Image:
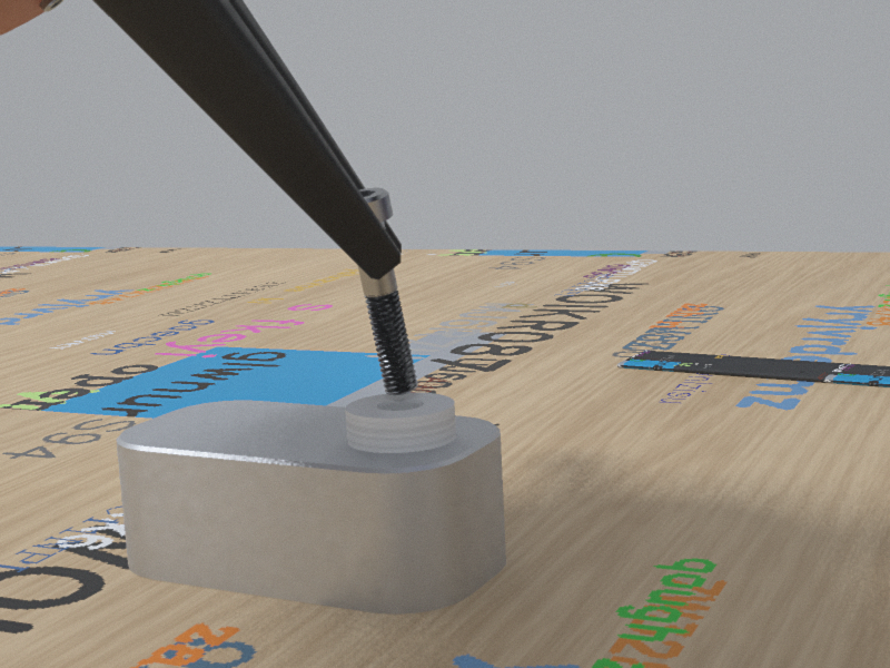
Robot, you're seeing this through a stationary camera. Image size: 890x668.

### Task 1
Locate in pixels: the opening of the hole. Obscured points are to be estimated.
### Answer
(399, 404)

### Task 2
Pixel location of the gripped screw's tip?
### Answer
(401, 389)

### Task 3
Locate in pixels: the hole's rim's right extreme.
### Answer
(421, 403)

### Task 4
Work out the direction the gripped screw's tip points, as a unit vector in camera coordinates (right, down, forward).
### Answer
[0.19, 0.93, 0.31]

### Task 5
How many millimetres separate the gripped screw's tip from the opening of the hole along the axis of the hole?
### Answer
1.8 mm

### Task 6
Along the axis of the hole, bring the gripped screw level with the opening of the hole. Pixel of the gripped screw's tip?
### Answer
(402, 399)

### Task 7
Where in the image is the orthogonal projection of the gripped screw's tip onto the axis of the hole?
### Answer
(399, 394)

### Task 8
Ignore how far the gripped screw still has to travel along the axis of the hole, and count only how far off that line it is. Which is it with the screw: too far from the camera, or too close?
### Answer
Too far from the camera, 3.8 mm.

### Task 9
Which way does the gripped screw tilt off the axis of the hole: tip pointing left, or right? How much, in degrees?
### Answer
8° right

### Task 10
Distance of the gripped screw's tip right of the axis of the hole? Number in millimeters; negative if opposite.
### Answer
0.5

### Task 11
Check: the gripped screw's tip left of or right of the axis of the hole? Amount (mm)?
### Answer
0.5 mm right

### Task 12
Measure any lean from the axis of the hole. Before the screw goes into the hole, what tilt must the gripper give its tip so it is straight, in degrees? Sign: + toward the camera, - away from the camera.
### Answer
+8°

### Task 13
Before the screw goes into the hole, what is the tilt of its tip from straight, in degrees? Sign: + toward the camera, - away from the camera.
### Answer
-8°
